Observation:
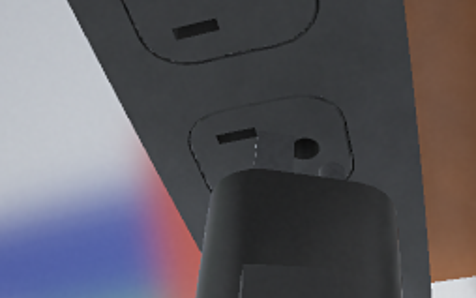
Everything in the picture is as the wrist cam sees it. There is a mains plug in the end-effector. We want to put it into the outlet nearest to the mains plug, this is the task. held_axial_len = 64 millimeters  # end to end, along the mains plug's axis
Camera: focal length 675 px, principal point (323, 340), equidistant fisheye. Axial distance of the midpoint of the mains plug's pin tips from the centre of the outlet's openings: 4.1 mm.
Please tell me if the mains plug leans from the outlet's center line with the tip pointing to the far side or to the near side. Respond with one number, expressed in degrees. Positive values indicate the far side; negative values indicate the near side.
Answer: 2
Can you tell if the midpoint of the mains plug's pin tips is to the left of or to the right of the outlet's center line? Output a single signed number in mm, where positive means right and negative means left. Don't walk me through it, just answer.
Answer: 5
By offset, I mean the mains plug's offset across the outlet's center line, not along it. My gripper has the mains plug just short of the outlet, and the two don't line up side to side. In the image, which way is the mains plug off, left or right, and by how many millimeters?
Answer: Right, 5 mm
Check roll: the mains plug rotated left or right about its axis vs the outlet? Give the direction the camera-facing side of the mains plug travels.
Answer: Right
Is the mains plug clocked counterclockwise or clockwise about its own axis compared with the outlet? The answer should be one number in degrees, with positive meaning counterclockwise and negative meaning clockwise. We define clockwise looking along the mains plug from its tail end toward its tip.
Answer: -21
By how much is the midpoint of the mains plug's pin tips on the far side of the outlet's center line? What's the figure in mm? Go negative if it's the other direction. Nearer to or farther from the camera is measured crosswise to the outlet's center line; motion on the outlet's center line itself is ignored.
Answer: -1
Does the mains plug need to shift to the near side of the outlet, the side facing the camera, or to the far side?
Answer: far
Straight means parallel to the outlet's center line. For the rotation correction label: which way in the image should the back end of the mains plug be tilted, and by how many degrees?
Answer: Right, 4°
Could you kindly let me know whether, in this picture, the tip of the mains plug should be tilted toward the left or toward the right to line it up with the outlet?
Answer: The tip should be tilted toward the left.
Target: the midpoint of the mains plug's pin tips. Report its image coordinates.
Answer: (299, 165)
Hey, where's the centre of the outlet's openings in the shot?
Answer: (273, 154)
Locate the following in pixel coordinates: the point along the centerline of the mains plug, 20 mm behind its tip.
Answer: (295, 251)
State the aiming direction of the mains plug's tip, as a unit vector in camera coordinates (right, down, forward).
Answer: [0.01, -0.85, 0.52]
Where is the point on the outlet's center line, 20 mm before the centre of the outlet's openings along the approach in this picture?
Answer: (275, 239)
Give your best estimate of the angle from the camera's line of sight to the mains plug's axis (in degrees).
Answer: 44 degrees
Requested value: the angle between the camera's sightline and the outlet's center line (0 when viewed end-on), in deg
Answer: 44 degrees
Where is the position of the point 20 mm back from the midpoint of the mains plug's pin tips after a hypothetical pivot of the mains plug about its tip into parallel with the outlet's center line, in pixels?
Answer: (305, 254)
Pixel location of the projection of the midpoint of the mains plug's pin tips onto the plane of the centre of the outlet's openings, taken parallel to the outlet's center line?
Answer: (298, 149)
